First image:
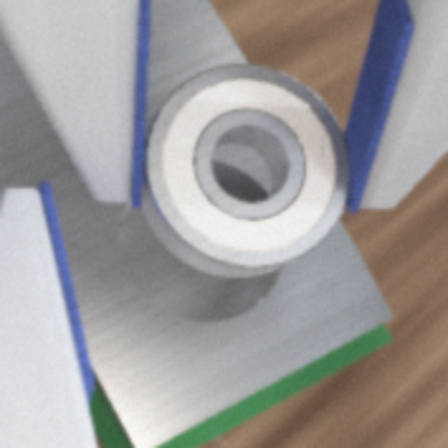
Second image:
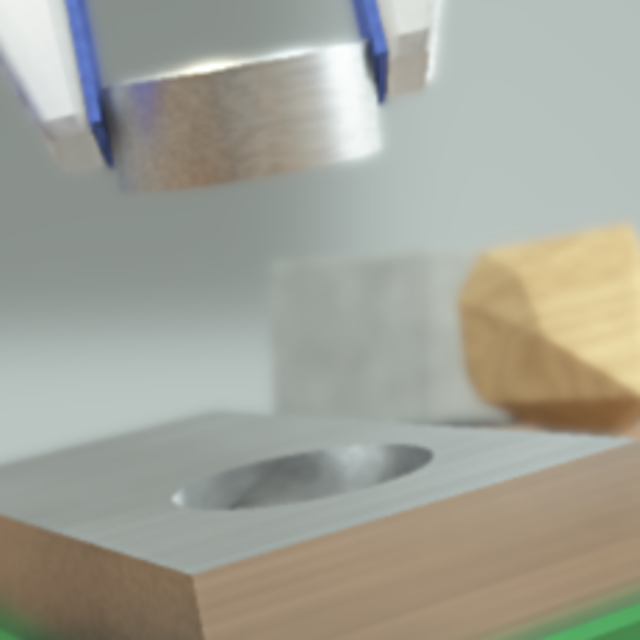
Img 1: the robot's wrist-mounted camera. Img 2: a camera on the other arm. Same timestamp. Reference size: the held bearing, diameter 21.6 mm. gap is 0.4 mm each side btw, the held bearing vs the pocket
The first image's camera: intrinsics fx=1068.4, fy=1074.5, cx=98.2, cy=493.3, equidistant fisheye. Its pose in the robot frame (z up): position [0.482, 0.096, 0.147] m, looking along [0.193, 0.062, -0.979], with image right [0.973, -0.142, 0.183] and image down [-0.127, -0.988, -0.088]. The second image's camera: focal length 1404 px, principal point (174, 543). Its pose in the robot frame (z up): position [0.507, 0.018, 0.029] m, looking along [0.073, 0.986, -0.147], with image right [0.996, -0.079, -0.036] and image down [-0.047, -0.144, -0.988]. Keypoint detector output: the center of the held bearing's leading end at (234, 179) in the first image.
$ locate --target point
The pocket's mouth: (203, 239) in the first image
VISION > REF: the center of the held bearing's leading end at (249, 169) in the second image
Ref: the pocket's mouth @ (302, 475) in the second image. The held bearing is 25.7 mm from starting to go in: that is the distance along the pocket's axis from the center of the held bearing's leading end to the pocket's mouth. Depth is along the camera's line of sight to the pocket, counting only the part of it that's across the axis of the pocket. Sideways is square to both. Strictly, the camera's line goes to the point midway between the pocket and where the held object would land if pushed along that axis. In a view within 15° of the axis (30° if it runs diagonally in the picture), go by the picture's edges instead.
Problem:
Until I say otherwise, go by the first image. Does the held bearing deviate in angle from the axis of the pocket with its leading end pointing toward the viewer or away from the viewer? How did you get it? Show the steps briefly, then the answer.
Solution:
Leading end at (234, 179)
10 mm back along its center line: (253, 160)
If it were straight, that would be at (250, 150)
The difference has a component of 6.9 px toward the viewer
At about 9.17 px/mm, that's 6.9 / 9.17 = 0.8 mm
Its back end leans asin(0.8 / 10) = 5° that way, so its leading end points away from the viewer
Final answer: away
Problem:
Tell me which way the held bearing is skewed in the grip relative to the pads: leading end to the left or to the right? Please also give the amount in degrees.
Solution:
4° left
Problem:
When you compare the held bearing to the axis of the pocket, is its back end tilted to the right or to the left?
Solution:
right
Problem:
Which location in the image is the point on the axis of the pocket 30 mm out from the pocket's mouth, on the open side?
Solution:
(241, 171)
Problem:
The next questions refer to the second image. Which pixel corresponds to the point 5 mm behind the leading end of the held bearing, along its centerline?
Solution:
(240, 106)
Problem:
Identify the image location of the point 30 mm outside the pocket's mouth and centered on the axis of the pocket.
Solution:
(240, 115)
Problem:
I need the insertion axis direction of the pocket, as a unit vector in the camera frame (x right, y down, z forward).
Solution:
[0.19, 0.96, 0.21]
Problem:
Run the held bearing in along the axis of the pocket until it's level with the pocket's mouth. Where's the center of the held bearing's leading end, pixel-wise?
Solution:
(302, 474)
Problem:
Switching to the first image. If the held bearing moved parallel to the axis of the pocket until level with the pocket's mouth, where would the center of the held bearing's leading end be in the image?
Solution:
(203, 236)
